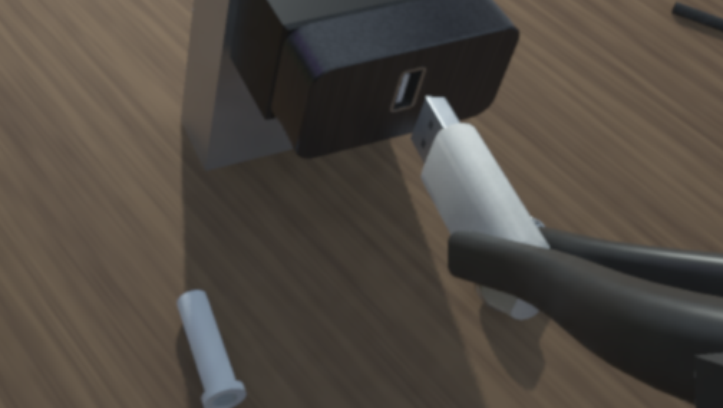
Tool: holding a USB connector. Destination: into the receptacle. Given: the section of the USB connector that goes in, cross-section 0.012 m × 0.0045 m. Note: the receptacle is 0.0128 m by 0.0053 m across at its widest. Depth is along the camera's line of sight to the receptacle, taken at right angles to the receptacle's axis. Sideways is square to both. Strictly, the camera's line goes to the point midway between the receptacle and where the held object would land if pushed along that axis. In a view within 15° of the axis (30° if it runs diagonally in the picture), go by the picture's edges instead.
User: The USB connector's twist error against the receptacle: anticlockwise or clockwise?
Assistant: The twist error is clockwise.

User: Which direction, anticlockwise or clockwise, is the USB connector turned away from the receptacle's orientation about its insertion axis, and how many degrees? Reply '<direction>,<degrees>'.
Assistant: clockwise,9

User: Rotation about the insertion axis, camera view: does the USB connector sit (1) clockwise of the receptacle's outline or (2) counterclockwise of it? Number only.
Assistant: 1

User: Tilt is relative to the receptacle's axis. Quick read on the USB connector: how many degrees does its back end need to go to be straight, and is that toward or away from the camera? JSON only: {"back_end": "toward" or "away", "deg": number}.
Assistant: {"back_end": "away", "deg": 14}

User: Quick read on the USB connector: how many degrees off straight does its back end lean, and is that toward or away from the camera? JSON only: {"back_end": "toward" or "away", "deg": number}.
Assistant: {"back_end": "toward", "deg": 14}

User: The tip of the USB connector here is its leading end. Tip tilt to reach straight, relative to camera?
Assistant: 14° toward the camera.

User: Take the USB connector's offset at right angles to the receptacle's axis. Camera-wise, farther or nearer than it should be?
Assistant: Nearer

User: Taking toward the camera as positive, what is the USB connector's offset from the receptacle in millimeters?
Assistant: 7.1 mm

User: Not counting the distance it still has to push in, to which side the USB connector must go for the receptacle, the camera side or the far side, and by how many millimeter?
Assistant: To the far side, 7.1 mm.

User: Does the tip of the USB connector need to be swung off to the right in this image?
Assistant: No.

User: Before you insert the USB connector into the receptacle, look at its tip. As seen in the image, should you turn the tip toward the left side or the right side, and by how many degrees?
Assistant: The left side, 4 degrees

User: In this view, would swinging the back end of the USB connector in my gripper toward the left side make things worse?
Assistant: Yes
